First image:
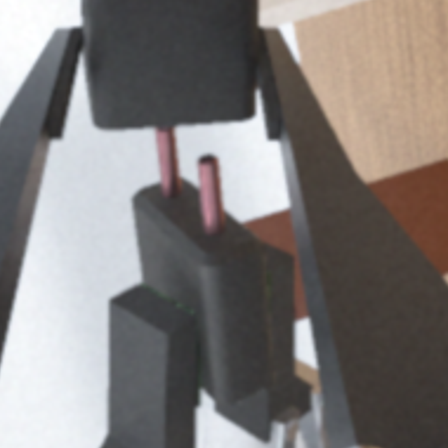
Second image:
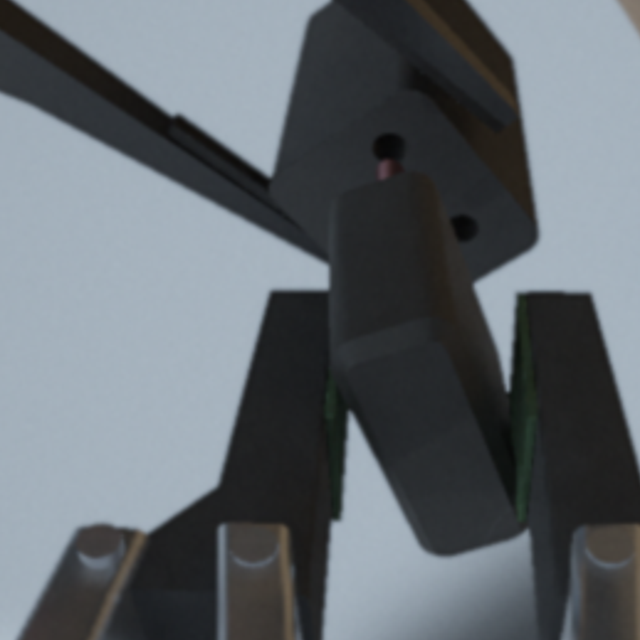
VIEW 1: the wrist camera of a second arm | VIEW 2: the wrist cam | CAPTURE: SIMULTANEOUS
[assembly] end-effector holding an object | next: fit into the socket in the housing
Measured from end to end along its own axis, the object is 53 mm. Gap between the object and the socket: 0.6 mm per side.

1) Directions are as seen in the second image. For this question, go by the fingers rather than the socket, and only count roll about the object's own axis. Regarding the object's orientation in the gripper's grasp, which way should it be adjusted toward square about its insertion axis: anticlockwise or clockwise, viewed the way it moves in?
Clockwise

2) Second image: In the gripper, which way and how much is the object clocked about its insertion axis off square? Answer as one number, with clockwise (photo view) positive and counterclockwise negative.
-19°

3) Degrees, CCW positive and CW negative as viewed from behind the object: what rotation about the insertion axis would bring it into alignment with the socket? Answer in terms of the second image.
19°

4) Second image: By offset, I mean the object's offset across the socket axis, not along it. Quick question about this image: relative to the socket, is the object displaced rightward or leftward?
It's displaced leftward.

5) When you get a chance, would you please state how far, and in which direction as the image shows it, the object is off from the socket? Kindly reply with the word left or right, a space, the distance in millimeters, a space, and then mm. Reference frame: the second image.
left 2 mm

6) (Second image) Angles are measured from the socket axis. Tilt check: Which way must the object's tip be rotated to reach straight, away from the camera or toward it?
The tip must be rotated 3° toward the camera.

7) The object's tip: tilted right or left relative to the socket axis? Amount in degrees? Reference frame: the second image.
4° left

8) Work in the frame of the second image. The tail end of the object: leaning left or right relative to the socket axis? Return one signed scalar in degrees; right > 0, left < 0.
4

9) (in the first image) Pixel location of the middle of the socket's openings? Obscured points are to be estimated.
[192, 91]

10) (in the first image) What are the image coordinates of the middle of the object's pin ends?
[185, 140]

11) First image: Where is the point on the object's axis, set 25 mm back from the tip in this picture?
[196, 247]

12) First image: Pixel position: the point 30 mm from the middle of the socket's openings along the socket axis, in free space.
[193, 224]

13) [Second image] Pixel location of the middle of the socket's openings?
[426, 189]

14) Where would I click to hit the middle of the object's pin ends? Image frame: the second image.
[410, 223]

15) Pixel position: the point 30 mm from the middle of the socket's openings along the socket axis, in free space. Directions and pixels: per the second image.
[426, 305]

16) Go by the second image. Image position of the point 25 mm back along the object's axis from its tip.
[422, 318]

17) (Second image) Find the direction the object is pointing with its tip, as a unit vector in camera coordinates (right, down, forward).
[-0.08, -0.61, 0.79]

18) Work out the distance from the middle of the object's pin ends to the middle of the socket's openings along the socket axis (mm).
10

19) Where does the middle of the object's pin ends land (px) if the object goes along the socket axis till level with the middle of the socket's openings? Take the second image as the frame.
[411, 188]

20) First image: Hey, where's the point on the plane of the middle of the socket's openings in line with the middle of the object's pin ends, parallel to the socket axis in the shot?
[184, 95]
